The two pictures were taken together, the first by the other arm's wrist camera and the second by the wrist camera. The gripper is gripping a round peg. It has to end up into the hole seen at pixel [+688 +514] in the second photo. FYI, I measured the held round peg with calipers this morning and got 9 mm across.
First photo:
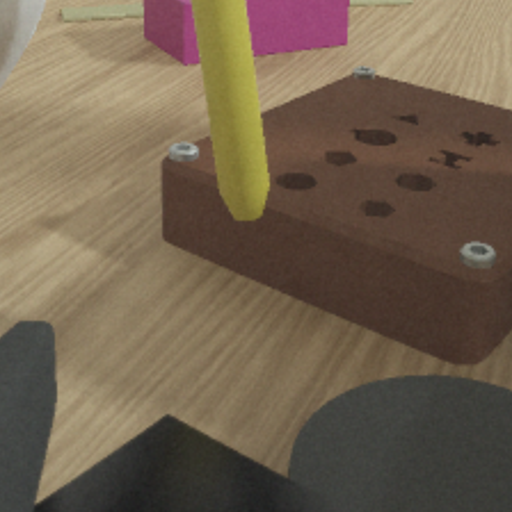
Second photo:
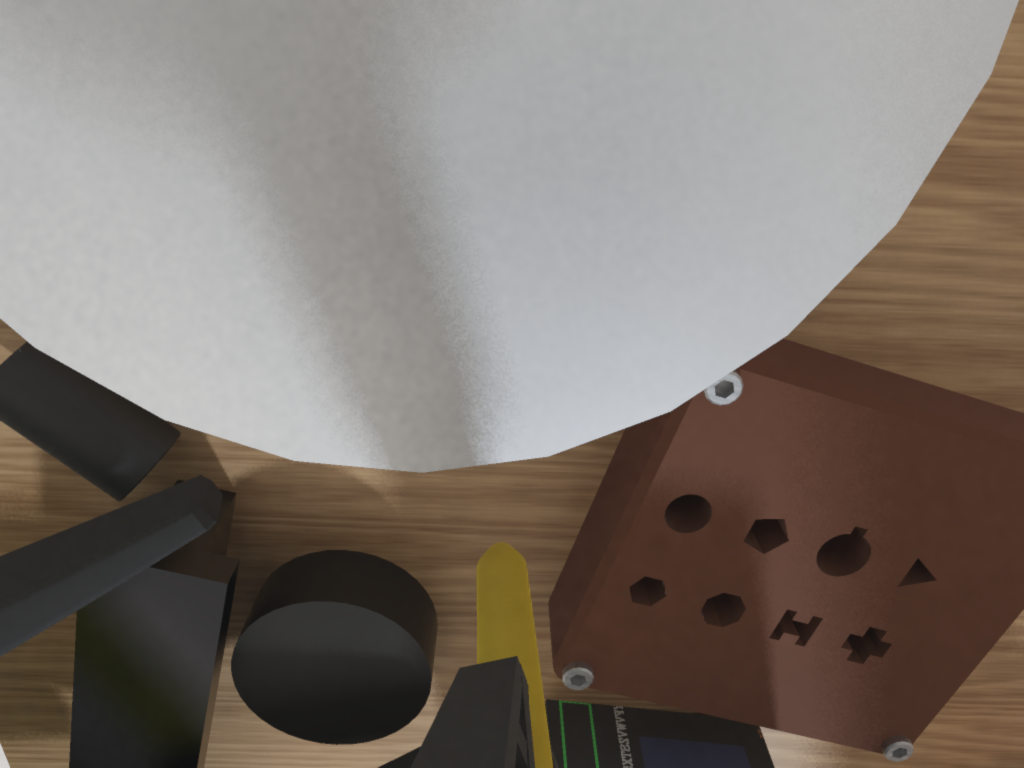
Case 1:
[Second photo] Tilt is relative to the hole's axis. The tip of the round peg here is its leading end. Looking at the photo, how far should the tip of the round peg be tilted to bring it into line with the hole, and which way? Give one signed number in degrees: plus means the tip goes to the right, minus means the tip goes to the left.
4°
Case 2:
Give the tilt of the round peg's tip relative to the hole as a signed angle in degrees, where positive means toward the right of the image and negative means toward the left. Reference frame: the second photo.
-4°
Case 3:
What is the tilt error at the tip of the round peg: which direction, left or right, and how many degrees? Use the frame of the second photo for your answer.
Left, 4°
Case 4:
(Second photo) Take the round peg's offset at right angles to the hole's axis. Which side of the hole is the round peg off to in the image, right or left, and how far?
Left, 36.3 mm
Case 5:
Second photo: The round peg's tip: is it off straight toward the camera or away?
Away, by 9°.
